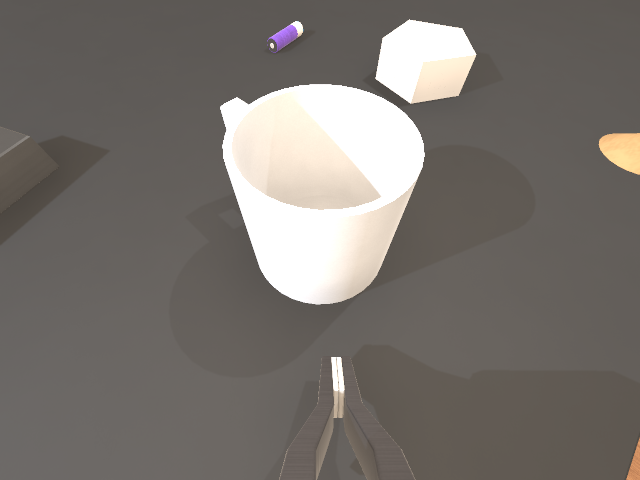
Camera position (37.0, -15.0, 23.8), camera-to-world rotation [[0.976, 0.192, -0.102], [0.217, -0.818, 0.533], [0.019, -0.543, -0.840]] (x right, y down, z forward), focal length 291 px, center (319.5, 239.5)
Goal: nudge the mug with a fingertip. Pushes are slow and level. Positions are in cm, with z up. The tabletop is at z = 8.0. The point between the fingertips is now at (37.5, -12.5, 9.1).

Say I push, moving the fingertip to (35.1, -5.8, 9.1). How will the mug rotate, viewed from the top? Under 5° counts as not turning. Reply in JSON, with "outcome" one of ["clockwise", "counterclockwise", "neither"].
{"outcome": "neither"}

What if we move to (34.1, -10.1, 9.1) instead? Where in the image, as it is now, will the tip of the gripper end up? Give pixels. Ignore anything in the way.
(280, 305)

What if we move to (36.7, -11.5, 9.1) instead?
(322, 343)

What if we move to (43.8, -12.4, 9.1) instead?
(475, 400)
